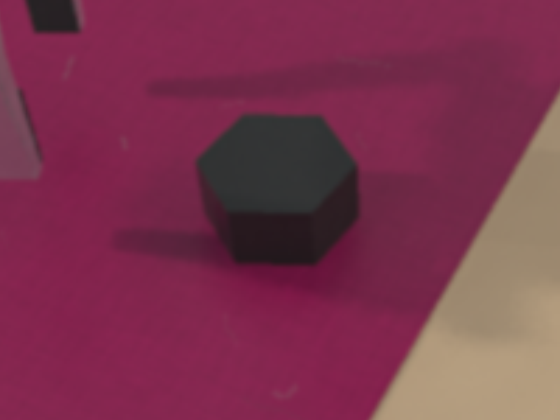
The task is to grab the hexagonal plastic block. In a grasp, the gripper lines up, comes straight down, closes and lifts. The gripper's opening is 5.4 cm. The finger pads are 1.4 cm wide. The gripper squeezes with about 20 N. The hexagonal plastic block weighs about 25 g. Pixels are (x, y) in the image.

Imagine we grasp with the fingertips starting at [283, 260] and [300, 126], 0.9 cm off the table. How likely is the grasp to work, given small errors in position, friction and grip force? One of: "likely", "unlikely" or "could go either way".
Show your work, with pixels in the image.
Way in: clear.
The fingers overlap it by 1.2 cm from their tips.
Width at the pads: 3.8 cm
Once gripped, the pads press on it head-on.
Weight: about 25 g
Center of mass: [279, 189], 0.4 cm horizontally from the middle of where it's gripped
The pads can hold that.
Answer: likely
